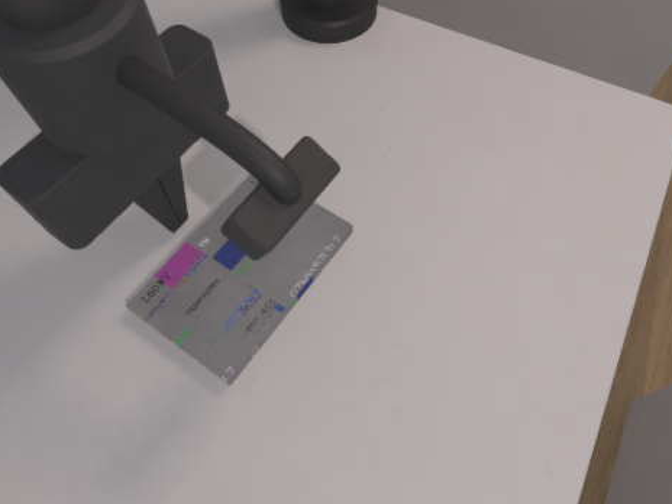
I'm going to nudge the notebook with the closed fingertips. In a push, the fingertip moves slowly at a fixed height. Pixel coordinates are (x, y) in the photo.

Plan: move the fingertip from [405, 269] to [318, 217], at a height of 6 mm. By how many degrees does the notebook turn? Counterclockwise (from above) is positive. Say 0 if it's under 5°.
14

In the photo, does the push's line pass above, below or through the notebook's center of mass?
Above it

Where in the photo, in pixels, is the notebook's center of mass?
[244, 267]

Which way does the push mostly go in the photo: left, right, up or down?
left
